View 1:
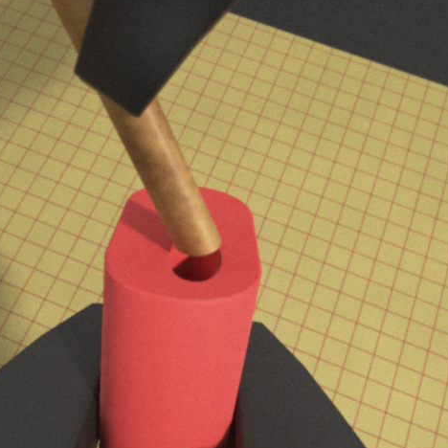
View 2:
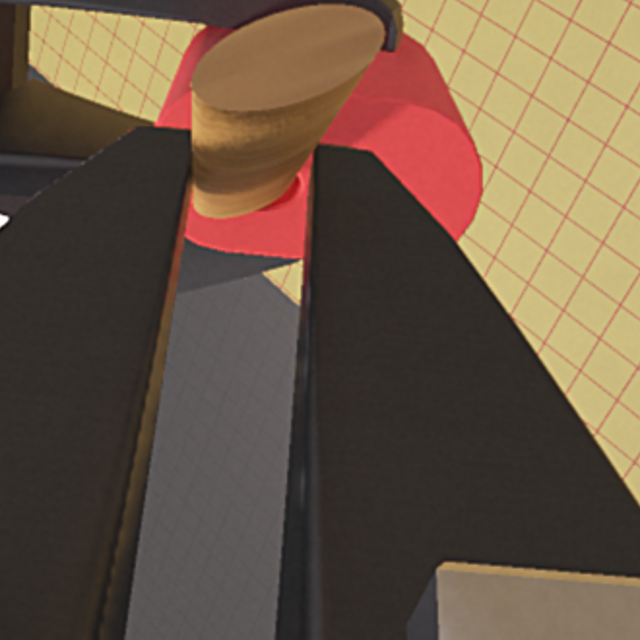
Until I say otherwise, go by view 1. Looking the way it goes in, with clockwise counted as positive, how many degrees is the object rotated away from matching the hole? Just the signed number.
-26
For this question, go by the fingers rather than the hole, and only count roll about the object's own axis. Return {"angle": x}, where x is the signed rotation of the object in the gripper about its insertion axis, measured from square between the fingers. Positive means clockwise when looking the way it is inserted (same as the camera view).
{"angle": -26}
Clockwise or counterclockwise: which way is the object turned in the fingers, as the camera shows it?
counterclockwise
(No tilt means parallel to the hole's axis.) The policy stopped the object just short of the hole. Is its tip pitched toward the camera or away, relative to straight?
Its tip is pitched toward the camera.
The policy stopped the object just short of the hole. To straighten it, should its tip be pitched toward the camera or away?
Its tip should be pitched away from the camera.
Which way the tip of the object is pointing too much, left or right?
It points too much to the right.
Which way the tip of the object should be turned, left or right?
It should be turned to the left.
